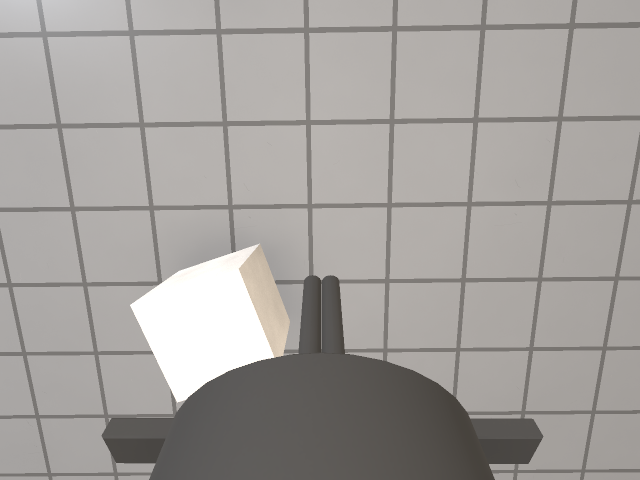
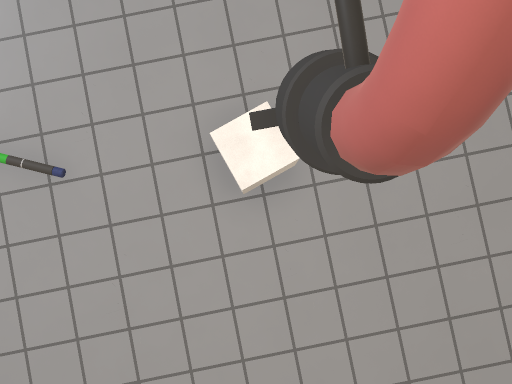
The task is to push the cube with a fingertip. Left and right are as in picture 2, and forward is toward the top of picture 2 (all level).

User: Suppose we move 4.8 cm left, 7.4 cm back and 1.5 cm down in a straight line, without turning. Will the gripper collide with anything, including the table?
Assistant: Yes.
